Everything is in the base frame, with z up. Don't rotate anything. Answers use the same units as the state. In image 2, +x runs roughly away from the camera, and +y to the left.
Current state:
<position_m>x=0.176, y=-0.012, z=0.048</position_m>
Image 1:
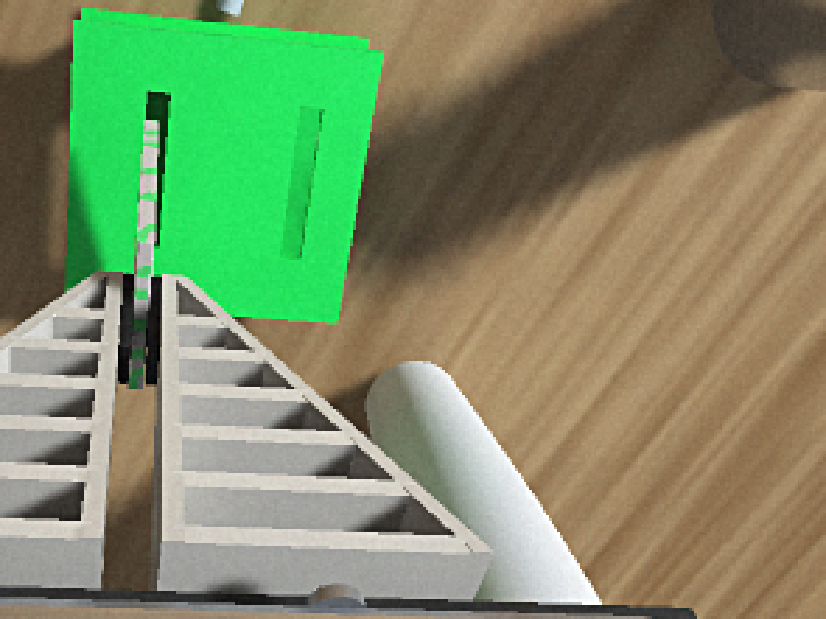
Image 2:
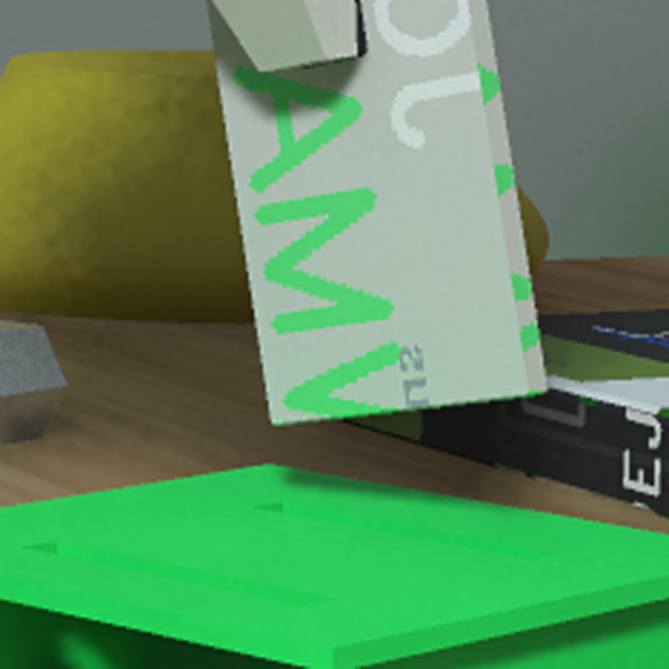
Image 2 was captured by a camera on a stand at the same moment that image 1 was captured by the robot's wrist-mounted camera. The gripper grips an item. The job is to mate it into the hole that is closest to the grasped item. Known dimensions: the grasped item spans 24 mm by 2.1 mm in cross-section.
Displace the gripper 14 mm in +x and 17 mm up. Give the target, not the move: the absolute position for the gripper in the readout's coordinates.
x=0.190, y=-0.012, z=0.065
